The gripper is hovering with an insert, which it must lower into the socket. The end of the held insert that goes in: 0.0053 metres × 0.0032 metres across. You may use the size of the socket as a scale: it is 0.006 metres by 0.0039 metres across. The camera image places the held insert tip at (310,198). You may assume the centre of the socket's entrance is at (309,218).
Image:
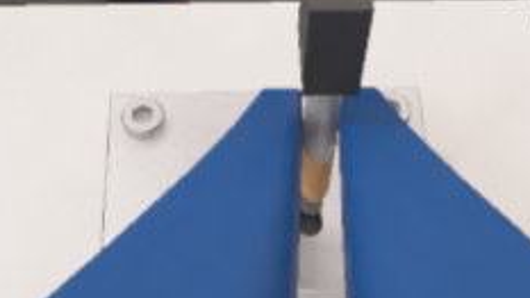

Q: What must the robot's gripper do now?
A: It's lined up and straight, so push it straight in.

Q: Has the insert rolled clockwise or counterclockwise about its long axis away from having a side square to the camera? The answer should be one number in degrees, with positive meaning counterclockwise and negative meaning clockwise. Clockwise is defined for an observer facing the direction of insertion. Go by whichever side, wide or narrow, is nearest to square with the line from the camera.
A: 10

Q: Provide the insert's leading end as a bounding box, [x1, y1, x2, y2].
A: [299, 182, 322, 215]

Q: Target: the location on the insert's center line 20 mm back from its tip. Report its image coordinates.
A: (319,127)

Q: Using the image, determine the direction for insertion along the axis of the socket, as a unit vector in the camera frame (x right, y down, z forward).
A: [-0.08, 0.54, 0.84]

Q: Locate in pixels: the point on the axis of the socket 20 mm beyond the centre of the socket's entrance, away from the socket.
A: (317,152)

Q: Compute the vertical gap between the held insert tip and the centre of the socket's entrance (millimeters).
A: 7

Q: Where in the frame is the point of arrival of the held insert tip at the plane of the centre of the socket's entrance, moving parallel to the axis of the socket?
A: (308,219)

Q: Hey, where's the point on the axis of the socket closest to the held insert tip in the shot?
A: (311,196)

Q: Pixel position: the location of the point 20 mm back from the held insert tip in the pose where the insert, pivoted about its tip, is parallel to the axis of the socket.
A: (319,127)
